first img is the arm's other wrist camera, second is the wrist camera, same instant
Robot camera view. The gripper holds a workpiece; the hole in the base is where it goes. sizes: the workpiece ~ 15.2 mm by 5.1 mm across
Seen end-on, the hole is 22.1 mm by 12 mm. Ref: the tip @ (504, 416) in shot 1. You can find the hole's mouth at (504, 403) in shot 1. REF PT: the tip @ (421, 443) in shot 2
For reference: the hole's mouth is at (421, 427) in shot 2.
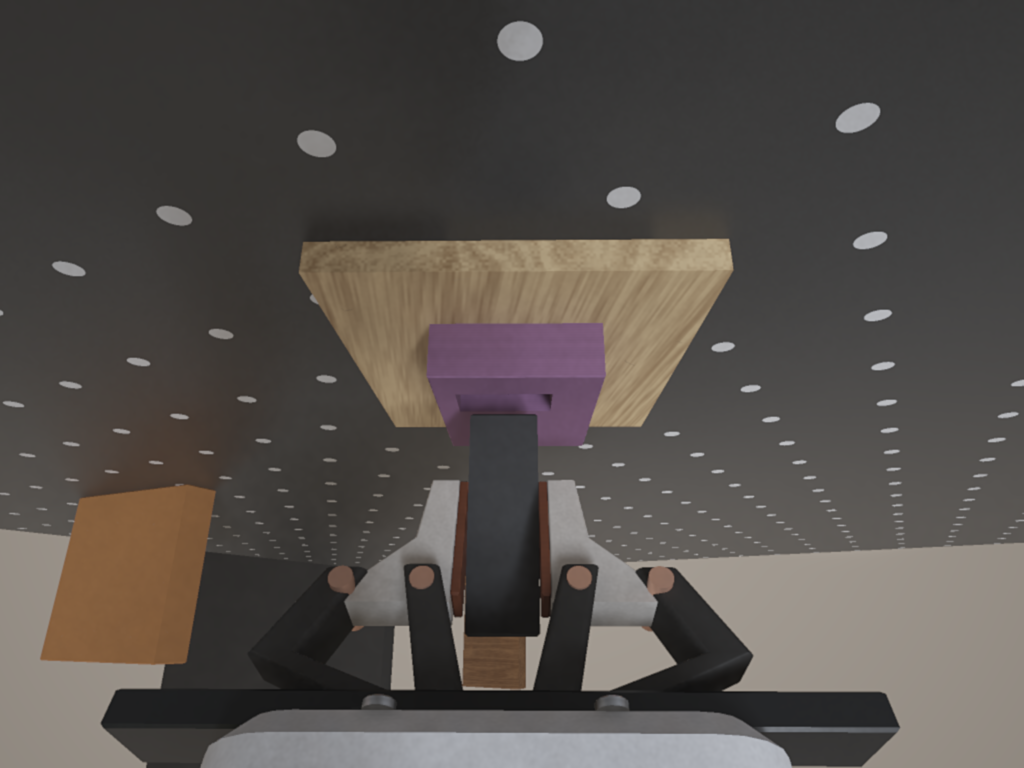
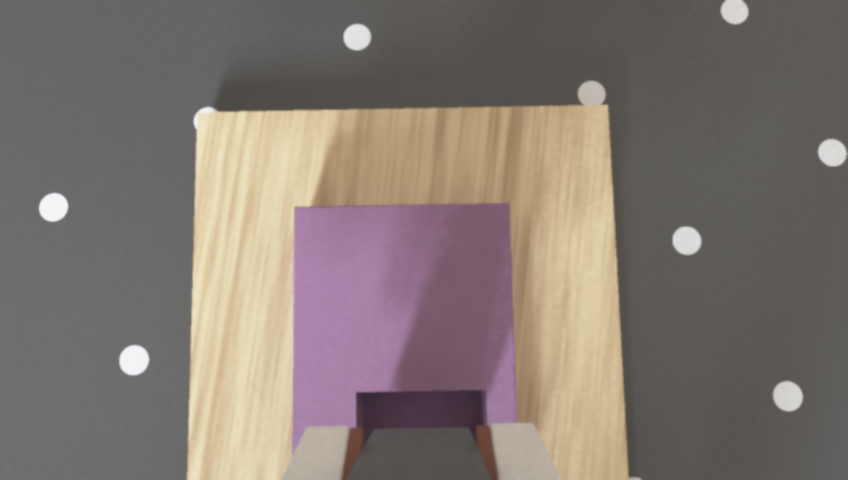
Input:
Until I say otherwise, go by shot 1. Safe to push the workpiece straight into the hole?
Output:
Yes. It's lined up and straight, so guide it straight in.
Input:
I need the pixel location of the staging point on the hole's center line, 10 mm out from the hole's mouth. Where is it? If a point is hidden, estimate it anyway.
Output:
(504, 444)
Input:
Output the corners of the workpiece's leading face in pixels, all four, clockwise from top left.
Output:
(473, 413), (534, 413), (534, 419), (474, 419)
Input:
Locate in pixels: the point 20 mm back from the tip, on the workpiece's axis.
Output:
(503, 503)
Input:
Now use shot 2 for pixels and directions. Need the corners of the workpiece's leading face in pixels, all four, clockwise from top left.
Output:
(378, 432), (464, 430), (465, 455), (378, 457)
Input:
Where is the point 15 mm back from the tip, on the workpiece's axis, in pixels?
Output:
(420, 460)
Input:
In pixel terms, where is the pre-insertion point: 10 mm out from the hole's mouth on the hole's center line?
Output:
(421, 436)
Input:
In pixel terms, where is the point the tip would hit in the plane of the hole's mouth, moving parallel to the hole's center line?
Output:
(421, 440)
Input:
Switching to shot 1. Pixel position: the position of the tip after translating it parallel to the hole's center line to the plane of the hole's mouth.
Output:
(504, 400)
